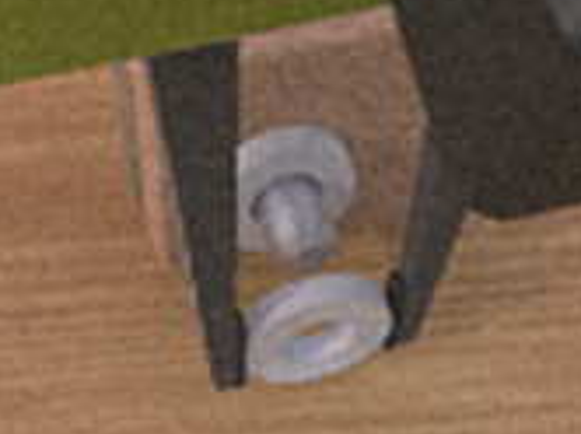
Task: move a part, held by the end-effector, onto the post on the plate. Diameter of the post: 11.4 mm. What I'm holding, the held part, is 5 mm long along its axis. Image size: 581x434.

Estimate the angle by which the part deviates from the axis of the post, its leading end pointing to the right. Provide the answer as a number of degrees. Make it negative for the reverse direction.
4

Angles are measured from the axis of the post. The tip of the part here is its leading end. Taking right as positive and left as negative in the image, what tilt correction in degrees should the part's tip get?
-4°

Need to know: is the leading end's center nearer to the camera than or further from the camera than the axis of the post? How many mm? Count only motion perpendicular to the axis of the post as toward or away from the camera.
Further, 1.7 mm

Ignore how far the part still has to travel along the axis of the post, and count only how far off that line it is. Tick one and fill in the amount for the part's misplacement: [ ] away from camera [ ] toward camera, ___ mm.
Away from camera, 1.7 mm

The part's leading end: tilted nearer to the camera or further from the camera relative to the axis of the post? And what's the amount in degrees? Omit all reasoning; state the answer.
Nearer, 4 deg

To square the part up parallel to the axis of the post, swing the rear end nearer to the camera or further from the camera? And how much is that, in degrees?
Nearer, 4 deg

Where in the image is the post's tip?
(311, 260)

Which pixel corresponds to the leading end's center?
(310, 317)

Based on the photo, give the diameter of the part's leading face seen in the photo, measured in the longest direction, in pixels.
151 px

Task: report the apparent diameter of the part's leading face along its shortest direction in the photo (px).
72 px

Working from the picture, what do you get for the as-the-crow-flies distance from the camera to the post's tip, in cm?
19.7 cm

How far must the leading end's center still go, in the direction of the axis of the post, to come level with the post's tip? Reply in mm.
9.1 mm

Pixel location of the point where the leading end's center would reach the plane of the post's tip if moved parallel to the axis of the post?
(292, 275)

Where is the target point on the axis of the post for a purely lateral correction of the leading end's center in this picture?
(328, 303)
